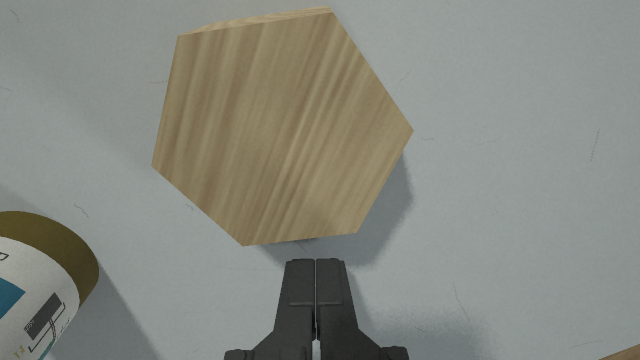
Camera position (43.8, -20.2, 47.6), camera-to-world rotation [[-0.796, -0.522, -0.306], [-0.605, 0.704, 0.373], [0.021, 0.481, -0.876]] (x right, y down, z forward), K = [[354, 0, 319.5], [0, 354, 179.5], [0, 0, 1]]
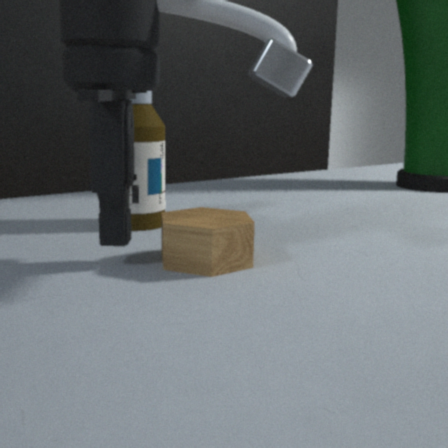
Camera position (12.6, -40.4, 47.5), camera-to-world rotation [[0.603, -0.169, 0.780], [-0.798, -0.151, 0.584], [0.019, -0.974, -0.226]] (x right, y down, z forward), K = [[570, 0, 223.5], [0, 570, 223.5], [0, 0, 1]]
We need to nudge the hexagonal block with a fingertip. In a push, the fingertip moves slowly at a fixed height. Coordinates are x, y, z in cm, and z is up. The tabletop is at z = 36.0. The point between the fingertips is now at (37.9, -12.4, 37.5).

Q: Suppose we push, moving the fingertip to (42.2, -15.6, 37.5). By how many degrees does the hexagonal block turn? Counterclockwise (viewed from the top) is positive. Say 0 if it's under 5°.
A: -11

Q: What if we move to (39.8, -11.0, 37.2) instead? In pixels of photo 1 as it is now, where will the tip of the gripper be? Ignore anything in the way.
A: (254, 270)

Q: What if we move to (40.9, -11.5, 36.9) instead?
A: (237, 244)
